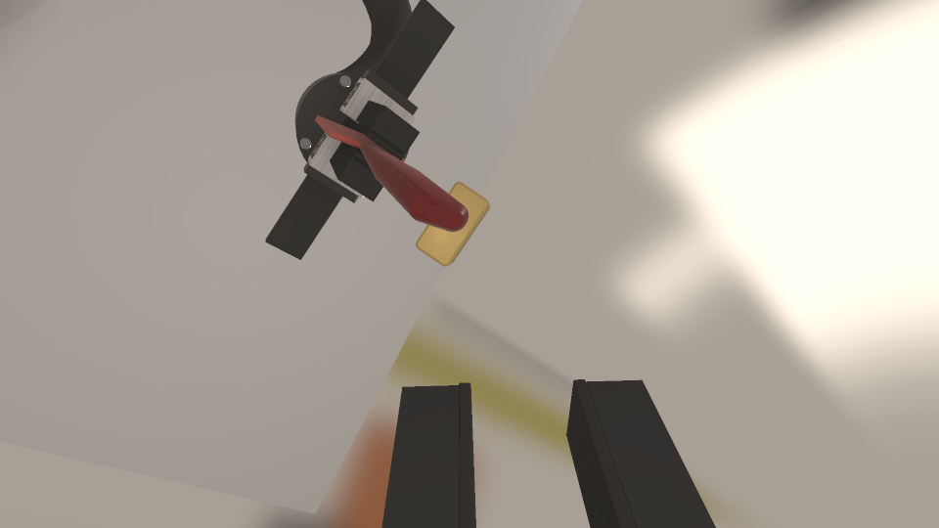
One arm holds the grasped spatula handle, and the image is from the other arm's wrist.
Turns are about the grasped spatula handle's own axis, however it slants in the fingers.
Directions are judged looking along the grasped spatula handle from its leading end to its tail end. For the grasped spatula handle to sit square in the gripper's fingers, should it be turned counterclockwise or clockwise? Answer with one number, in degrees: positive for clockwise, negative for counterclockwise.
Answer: 13
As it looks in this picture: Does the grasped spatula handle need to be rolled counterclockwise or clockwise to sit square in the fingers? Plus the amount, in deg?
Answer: Clockwise, 13°
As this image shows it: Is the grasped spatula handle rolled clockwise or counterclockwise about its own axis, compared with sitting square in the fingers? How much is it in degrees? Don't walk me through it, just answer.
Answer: Counterclockwise, 13°
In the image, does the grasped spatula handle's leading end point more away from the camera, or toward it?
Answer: Toward
